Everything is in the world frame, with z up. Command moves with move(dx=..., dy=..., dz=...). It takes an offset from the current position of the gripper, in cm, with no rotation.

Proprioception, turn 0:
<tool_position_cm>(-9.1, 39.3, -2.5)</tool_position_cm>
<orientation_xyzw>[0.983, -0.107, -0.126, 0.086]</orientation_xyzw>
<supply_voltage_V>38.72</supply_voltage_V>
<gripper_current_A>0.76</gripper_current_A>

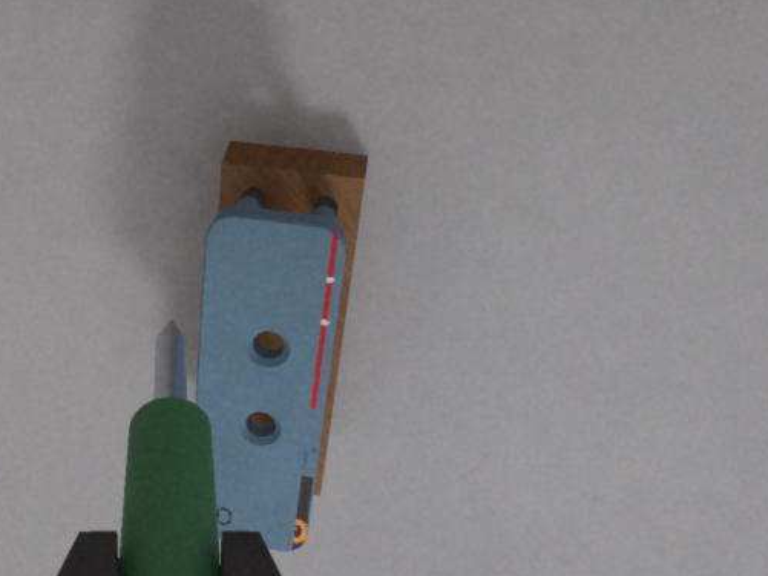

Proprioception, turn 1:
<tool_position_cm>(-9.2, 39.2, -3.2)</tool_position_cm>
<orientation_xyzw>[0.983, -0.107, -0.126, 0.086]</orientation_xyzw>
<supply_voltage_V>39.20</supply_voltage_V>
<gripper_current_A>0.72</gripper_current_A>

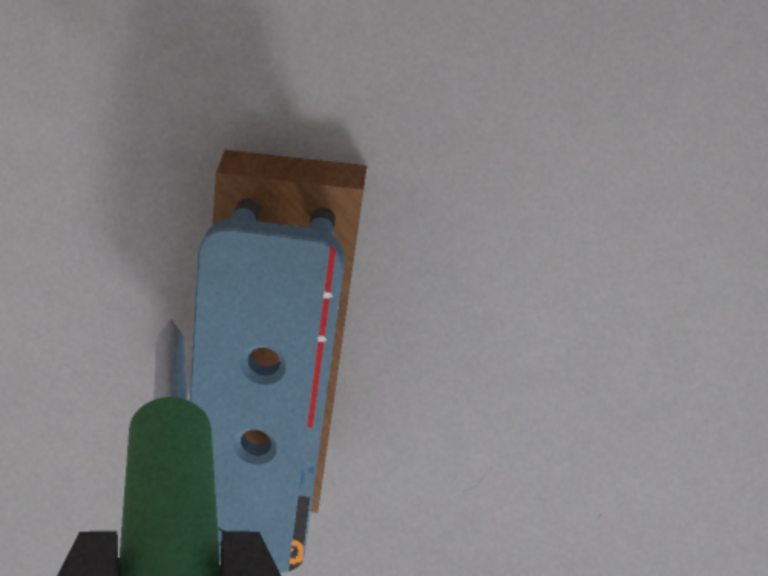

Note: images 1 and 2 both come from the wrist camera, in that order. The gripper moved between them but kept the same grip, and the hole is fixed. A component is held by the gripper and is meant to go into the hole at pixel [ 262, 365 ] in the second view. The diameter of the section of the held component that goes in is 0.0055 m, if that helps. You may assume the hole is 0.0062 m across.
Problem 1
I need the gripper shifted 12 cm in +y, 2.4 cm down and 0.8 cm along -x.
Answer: move(dx=-0.8, dy=12.0, dz=-2.4)
